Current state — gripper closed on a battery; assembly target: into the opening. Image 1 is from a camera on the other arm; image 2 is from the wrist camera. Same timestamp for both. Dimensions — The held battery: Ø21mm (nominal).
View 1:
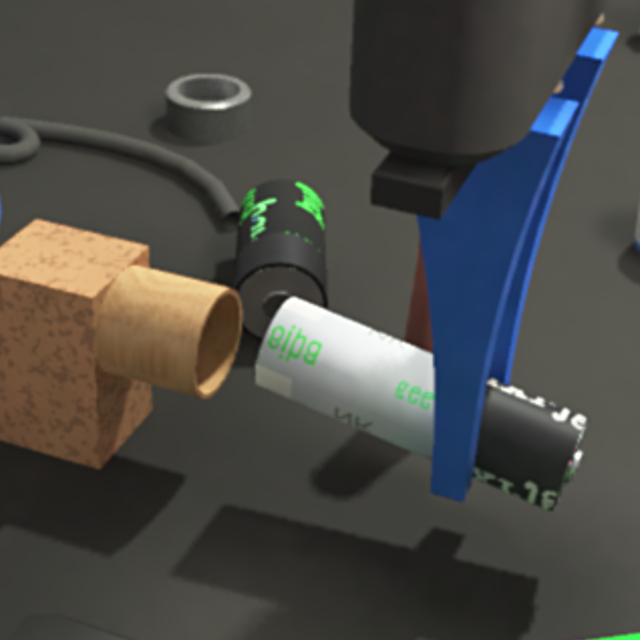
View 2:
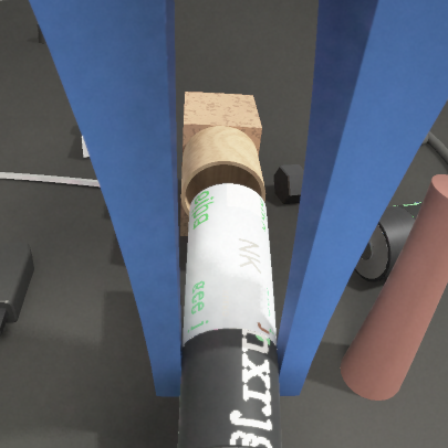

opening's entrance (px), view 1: [218, 343]
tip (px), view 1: [275, 340]
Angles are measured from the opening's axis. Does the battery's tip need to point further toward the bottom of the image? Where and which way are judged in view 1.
Yes
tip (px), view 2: [227, 211]
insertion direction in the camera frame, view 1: [-0.93, -0.20, 0.30]
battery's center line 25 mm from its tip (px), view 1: [376, 383]
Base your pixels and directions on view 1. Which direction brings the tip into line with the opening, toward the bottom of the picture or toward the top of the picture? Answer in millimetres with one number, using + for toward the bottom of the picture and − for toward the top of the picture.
3.7
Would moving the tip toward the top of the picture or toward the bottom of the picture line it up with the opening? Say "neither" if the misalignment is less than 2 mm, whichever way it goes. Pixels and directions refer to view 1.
down
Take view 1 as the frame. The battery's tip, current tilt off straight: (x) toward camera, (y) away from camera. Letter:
x
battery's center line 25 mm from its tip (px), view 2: [229, 282]
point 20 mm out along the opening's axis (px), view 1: [299, 364]
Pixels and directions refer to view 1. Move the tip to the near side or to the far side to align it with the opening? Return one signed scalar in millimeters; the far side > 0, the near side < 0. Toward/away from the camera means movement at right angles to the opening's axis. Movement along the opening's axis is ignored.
2.4
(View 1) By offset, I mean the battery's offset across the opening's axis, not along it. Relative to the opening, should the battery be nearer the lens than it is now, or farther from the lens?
Farther
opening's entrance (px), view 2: [223, 197]
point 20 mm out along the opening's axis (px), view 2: [226, 237]
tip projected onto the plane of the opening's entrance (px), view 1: [219, 326]
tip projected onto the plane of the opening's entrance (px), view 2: [225, 185]
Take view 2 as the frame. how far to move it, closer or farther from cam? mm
farther, 4.3 mm
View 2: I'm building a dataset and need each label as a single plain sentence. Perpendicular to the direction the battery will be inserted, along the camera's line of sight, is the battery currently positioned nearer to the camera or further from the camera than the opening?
It is positioned nearer to the camera.
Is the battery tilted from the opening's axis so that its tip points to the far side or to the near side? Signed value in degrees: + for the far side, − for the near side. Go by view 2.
-9
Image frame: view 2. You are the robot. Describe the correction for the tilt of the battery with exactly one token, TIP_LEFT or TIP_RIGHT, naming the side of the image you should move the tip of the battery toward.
TIP_LEFT
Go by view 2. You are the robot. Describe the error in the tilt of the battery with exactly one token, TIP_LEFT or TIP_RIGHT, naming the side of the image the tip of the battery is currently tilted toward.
TIP_RIGHT
